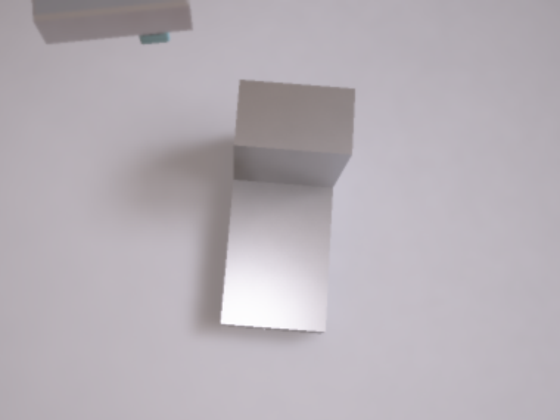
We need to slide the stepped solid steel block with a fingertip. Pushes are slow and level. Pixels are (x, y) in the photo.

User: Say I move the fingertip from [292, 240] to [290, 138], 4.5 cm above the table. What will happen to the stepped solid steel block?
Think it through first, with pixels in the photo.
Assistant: In the photo, it goes mostly up.
The center of mass is at [284, 186]. Projected to the push's height, it's at [289, 167].
The push's line passes through the center of mass.
Pushing up, through the center of mass, slides it with almost no turn.
Answer: It slides along with almost no turn.
